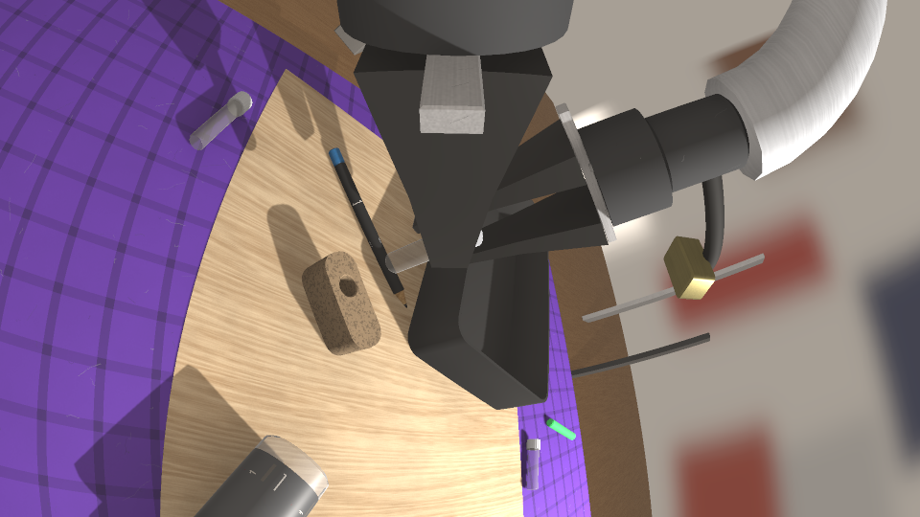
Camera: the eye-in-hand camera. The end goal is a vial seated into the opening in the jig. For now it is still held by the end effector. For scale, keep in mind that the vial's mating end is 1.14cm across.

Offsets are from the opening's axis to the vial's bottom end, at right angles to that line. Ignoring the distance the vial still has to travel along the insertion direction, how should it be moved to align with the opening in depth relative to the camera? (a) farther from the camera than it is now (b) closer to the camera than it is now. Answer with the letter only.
b
